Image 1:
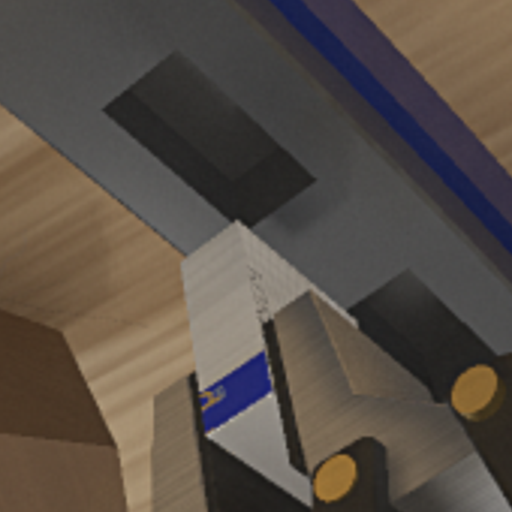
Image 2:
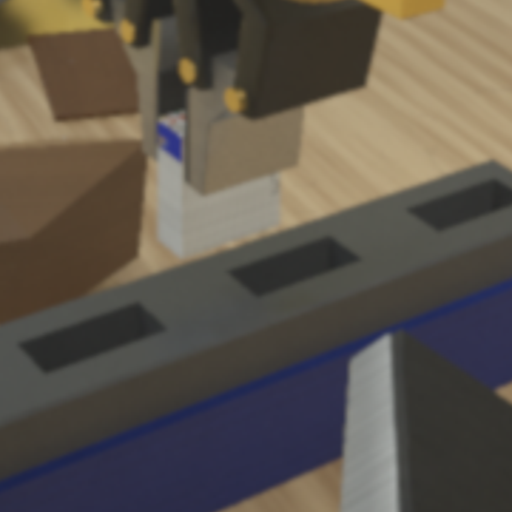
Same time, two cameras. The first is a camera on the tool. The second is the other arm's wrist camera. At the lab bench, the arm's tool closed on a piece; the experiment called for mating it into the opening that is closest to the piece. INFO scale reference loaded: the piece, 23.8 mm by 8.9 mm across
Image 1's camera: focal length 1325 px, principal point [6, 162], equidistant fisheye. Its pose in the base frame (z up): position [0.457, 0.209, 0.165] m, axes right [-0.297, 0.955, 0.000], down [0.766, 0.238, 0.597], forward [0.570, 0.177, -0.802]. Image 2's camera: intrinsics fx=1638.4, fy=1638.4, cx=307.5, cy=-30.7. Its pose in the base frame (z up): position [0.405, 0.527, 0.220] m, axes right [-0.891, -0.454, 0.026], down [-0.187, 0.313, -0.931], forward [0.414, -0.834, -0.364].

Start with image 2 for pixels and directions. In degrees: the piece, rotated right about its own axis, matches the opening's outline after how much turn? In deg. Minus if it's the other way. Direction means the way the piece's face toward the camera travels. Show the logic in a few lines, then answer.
Across its leading end, its midline runs from [170, 249] to [267, 216]
Matched to the opening, that would run from [169, 249] to [267, 216]
So it's rolled about 1° right
Answer: -1
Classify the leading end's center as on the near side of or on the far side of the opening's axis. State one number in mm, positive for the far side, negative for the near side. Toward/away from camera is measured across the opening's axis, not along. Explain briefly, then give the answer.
Image 2: leading end at [219, 232], opening at [294, 265]
Image 1: leading end at [271, 292], opening at [212, 145]
Let g be the gap along the axis, d the offset away from image 2's camera, and s the offset to the right in image 2
s ≈ -15.7 mm
In image 2 it looks 6.2 mm out along the axis: 0.85 g + 0.52 d + 0.01 s = 6.2
In image 1 it looks 3.4 mm across the axis (right is positive): -1.0 d + 0.07 s = 3.4
Solving: g = 10.2 mm, d = -4.5 mm
Answer: -4.5
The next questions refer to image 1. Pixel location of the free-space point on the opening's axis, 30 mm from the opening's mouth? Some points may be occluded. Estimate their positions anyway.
[247, 317]
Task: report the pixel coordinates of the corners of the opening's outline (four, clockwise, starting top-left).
[100, 109], [177, 48], [317, 180], [243, 233]
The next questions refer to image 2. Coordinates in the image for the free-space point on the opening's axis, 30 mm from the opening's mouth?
[298, 137]
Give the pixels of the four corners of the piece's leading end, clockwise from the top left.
[158, 240], [255, 207], [279, 225], [182, 259]
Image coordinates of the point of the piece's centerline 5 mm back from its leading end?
[219, 211]
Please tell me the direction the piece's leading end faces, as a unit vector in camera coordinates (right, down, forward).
[-0.03, 0.93, 0.36]
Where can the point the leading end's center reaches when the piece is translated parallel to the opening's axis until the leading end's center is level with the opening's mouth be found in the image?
[219, 276]
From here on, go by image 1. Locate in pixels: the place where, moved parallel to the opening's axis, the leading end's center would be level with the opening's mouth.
[258, 238]
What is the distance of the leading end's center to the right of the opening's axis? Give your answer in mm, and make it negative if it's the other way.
3.1
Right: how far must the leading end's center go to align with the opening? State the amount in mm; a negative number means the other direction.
-3.1
